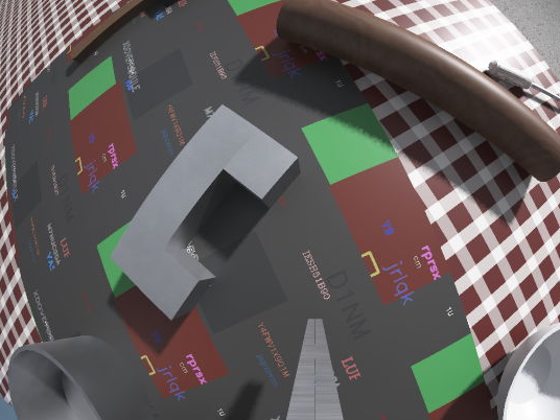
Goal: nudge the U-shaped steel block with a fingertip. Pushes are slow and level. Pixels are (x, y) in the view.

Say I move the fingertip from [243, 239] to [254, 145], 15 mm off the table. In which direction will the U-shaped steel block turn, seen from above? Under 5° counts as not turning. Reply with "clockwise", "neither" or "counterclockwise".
counterclockwise
